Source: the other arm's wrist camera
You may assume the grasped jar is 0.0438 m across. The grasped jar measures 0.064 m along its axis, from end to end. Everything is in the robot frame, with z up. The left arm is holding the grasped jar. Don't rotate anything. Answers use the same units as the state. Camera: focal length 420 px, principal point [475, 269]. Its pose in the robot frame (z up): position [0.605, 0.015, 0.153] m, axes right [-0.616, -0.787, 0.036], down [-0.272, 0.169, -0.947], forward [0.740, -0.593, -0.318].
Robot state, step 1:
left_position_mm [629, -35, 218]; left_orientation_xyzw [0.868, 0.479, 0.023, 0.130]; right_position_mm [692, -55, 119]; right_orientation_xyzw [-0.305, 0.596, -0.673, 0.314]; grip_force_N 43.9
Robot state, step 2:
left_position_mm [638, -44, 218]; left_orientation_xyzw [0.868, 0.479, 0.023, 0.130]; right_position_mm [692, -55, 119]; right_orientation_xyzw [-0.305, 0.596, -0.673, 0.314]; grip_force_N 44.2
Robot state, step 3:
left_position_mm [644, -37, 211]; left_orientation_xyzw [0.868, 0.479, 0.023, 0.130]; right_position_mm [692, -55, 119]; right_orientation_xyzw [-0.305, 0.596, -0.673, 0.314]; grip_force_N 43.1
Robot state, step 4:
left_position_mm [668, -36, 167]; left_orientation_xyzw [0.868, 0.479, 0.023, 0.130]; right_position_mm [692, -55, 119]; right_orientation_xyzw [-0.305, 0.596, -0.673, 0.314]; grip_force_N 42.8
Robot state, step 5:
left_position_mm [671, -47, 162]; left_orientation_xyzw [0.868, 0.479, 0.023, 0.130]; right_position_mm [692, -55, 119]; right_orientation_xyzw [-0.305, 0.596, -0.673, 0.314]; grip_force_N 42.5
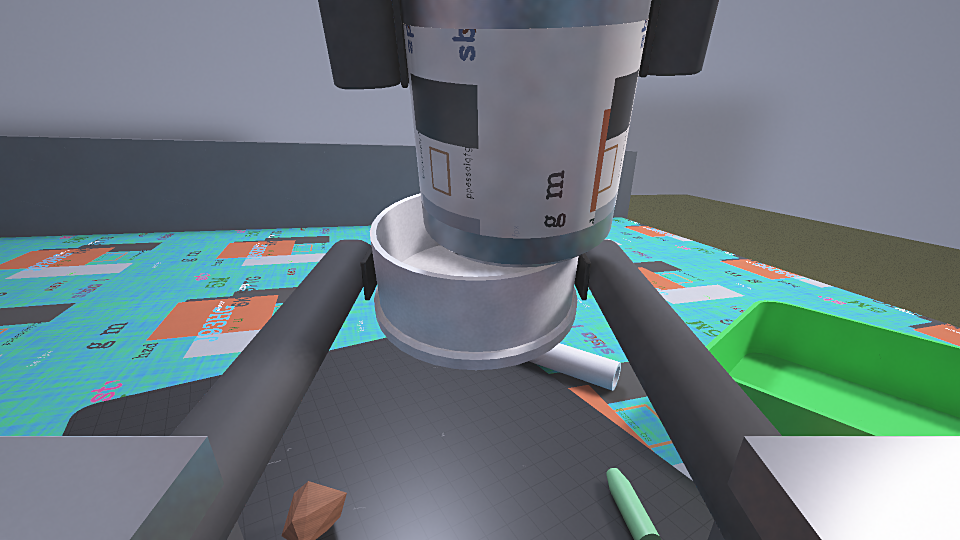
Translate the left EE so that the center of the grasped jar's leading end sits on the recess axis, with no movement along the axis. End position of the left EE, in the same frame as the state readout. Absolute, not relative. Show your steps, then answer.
Now at [671, -47, 162]
Move by [9, 5, 1]
x: 671 + 9 = 680
y: -47 + 5 = -42
z: 162 + 1 = 163
So: [680, -42, 163]
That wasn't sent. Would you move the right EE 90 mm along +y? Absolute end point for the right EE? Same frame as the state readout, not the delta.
[692, 35, 119]
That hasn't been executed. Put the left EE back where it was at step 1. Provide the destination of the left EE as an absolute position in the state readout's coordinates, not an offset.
[629, -35, 218]
